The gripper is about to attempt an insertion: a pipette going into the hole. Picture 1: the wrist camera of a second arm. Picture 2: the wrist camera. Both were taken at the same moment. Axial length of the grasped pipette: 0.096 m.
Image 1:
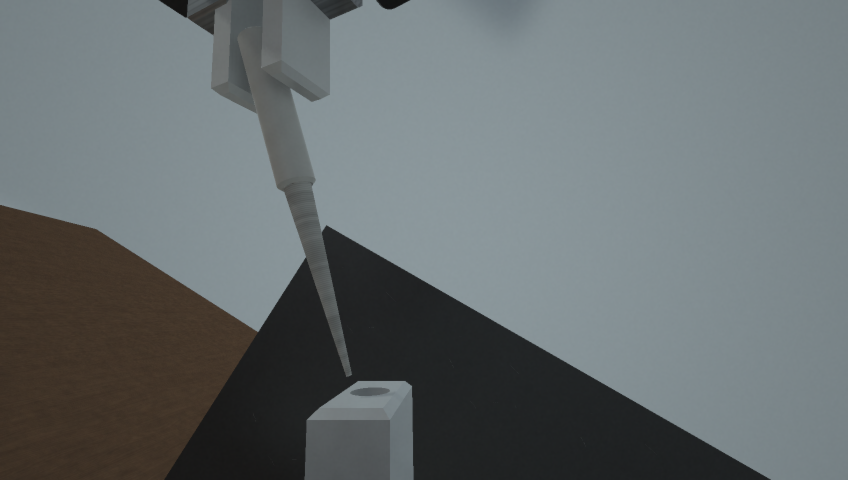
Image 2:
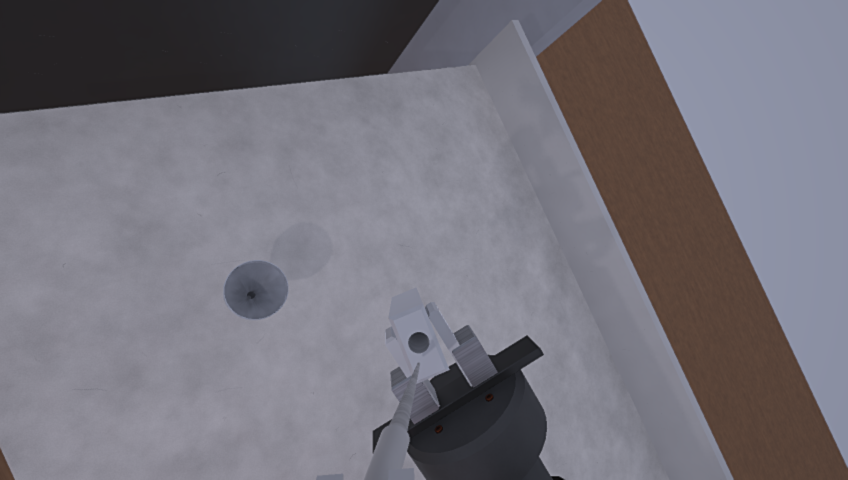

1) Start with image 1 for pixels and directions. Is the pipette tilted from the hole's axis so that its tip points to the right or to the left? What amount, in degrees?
right, 16.2 degrees
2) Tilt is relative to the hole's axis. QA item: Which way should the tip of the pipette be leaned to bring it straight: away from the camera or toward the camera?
The tip should be leaned 1.6° toward the camera.
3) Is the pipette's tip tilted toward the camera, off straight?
No.
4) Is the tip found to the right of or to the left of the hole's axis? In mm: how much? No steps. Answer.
left, 5.5 mm
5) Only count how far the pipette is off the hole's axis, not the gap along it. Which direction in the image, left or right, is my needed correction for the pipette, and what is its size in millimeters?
Right, 5.5 mm
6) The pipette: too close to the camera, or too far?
Too close
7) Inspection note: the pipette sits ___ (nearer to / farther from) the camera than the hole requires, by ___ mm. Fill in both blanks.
Nearer to, 6.8 mm
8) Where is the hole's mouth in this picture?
(370, 391)
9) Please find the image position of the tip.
(349, 375)
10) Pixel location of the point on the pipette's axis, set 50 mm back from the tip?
(298, 190)
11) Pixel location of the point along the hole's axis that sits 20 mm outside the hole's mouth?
(370, 316)
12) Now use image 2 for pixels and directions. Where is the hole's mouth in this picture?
(418, 342)
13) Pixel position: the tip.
(418, 363)
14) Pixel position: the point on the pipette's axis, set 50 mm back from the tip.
(396, 434)
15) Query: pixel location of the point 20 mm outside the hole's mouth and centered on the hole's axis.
(421, 354)
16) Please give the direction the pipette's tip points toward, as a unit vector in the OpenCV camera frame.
[0.13, -0.17, 0.98]
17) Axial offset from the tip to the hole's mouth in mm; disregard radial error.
5.5 mm
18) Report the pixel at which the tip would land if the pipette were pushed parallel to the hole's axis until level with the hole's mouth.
(418, 360)
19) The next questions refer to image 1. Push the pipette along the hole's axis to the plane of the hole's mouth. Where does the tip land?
(348, 398)
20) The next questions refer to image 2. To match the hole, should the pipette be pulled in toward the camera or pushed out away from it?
Pulled in
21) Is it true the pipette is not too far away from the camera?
No
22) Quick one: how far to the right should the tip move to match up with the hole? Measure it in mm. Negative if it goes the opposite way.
1.8
